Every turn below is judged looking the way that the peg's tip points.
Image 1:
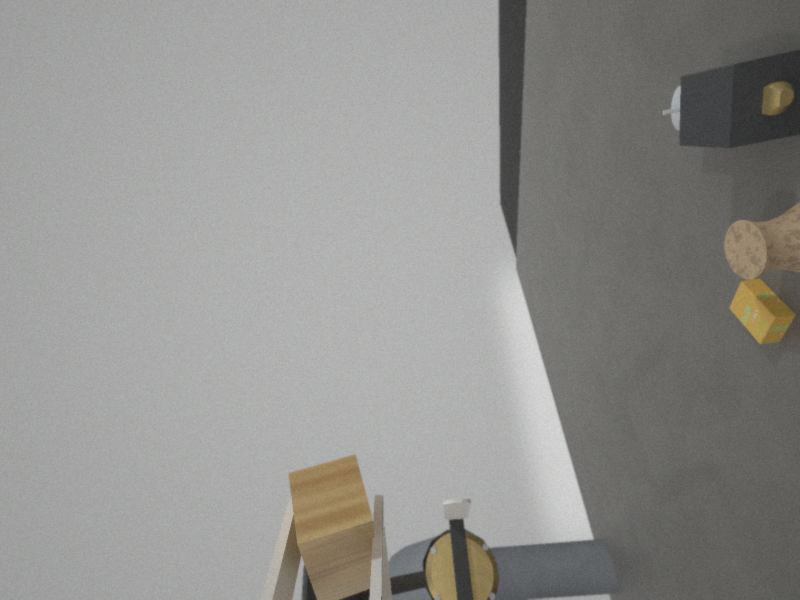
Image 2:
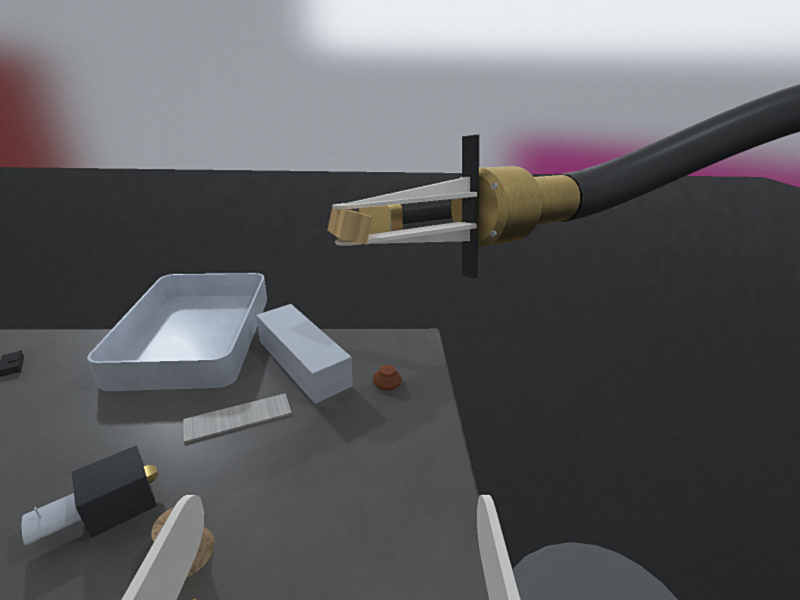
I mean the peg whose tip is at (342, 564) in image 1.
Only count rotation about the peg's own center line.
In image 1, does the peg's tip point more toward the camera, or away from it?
away

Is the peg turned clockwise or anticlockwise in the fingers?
anticlockwise

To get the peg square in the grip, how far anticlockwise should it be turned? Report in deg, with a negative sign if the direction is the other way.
-17
